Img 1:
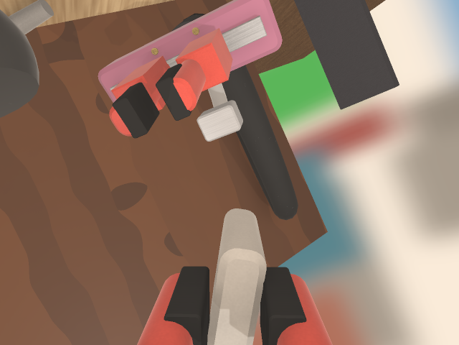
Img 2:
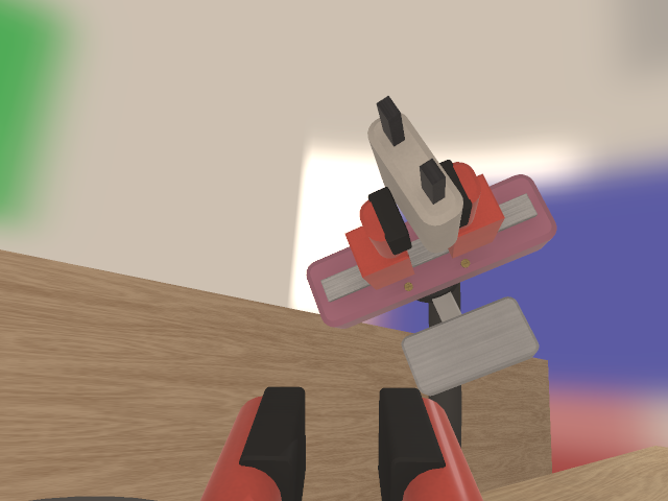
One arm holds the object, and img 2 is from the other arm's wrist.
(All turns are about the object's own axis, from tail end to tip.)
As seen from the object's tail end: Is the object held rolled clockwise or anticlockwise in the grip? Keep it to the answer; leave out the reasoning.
Clockwise
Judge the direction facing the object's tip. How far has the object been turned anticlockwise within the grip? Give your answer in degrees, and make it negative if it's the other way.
8.7
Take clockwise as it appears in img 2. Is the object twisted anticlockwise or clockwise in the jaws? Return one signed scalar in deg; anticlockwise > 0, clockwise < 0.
8.7
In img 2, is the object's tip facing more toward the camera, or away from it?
Toward
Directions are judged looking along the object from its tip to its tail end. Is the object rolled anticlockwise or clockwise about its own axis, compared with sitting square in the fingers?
Anticlockwise
